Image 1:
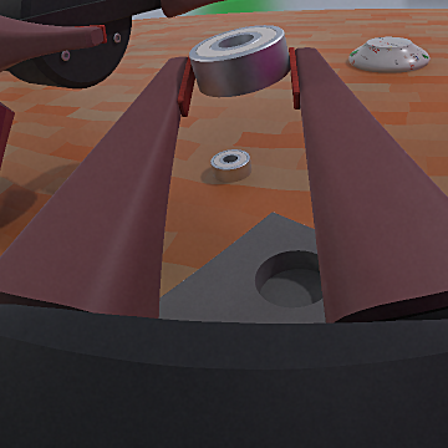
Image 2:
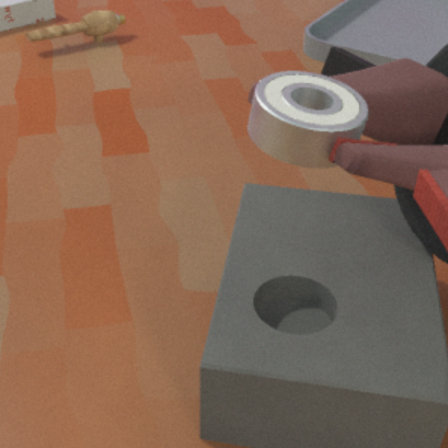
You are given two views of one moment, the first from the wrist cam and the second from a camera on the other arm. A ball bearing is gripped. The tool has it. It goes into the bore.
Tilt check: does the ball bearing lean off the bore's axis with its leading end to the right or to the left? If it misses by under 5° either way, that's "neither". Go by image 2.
Left
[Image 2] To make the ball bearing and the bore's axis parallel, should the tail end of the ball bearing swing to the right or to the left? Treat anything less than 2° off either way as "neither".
Left
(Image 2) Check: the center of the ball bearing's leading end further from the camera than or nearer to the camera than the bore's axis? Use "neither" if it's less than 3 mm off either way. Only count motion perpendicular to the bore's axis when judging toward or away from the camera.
Nearer
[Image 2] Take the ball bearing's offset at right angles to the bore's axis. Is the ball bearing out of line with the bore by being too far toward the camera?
Yes
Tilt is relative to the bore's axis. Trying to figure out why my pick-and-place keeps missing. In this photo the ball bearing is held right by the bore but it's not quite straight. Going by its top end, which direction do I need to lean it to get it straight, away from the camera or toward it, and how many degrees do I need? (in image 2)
Away from the camera, 2.2°
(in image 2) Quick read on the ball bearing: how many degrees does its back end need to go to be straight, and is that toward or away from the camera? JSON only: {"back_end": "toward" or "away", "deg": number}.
{"back_end": "away", "deg": 2.2}
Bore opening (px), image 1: x=294, y=277
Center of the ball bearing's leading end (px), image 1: x=244, y=75
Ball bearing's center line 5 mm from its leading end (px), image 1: x=239, y=55
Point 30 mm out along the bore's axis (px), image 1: x=284, y=196
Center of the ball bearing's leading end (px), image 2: x=302, y=135
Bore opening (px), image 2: x=295, y=303
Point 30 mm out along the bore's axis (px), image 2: x=306, y=216
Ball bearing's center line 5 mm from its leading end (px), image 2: x=307, y=114
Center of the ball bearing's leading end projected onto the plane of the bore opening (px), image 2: x=280, y=332
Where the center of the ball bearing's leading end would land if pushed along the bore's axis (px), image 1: x=270, y=256
